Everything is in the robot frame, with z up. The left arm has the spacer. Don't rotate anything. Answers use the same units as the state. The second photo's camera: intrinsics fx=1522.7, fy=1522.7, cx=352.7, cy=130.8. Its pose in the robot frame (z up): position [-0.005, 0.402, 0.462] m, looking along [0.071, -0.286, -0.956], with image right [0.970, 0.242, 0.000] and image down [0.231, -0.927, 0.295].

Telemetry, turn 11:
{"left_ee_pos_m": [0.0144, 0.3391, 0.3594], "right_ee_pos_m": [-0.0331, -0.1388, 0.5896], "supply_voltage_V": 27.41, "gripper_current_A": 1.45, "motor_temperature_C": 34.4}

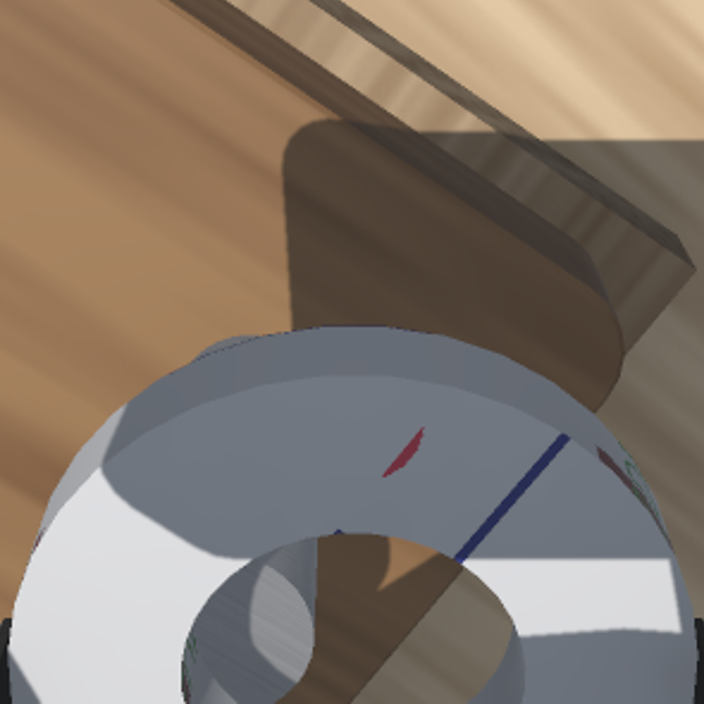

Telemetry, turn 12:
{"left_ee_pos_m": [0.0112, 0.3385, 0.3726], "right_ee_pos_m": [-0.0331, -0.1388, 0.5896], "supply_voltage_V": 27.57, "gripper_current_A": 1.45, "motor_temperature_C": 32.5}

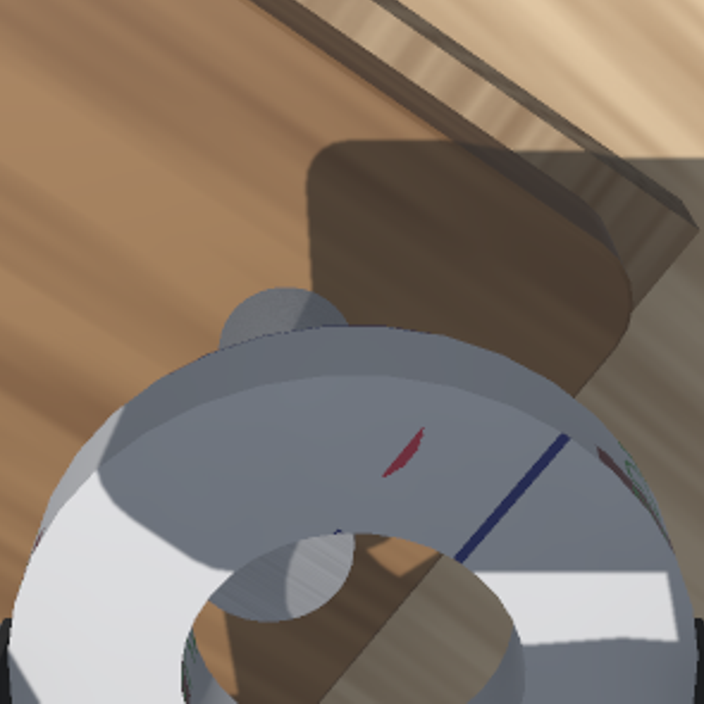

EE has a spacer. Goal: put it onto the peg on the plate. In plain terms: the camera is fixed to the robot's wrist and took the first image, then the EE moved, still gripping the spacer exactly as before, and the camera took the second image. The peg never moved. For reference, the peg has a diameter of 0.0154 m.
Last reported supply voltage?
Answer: 27.57 V
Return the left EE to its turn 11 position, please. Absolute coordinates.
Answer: [0.0144, 0.3391, 0.3594]
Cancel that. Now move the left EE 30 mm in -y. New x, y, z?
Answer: [0.0112, 0.3085, 0.3726]
